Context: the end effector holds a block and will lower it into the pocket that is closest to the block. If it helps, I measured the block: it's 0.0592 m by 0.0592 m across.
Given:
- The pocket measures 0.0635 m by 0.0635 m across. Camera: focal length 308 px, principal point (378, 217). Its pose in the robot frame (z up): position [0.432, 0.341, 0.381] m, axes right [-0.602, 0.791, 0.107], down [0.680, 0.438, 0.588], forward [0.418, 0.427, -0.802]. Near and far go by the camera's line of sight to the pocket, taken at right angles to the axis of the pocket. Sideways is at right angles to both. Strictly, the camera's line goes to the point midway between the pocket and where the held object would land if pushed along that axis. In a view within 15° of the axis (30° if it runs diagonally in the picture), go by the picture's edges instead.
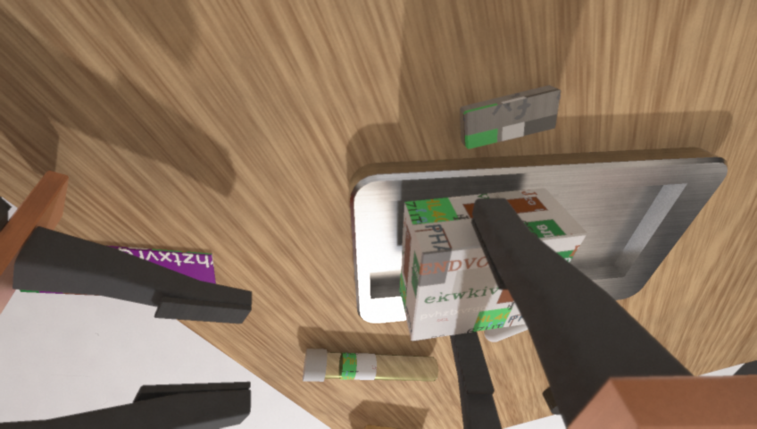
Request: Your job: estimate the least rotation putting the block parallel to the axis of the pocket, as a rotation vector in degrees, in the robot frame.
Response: [5, -3, 0]

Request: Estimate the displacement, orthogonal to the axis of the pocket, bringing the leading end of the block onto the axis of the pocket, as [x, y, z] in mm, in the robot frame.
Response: [14.5, -4.6, 0.0]

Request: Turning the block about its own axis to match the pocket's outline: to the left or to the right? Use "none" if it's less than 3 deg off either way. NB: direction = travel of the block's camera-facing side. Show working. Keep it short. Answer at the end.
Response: Across its leading end, its midline runs from (402, 251) to (521, 237)
Matched to the pocket, that would run from (402, 250) to (521, 238)
So it's rolled about 1° to the left
Answer: none

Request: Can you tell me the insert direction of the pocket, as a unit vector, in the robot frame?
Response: [0.00, 0.00, -1.00]

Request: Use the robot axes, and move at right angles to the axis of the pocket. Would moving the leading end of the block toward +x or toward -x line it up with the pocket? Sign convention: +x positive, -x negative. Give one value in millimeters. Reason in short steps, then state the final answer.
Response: Move to the right ≈ -15.0 mm, along [-0.88, 0.48, 0.00]
Move further from the camera ≈ 2.9 mm, along [0.48, 0.88, 0.00]
x: -15.0 × -0.88 + 2.9 × 0.48 = 14.6 mm
Answer: 14.6

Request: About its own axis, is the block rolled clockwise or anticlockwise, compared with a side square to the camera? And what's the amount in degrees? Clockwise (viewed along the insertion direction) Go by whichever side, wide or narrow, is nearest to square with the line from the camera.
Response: clockwise, 27 deg

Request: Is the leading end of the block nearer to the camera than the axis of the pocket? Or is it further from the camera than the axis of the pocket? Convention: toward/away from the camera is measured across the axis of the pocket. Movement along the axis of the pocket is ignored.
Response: nearer

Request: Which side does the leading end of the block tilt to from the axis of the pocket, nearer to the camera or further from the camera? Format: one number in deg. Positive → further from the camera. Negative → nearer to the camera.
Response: -5

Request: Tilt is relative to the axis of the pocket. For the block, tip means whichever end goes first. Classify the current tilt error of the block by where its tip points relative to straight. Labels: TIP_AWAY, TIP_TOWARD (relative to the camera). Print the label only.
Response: TIP_TOWARD

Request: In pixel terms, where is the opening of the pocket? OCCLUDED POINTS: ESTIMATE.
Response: (432, 252)

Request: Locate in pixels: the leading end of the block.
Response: (463, 244)

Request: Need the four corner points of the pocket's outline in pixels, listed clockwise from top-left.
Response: (367, 202), (509, 194), (481, 289), (369, 299)

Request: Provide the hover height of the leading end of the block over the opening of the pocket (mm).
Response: 5.6 mm

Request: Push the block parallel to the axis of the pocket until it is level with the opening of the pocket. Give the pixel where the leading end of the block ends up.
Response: (459, 236)
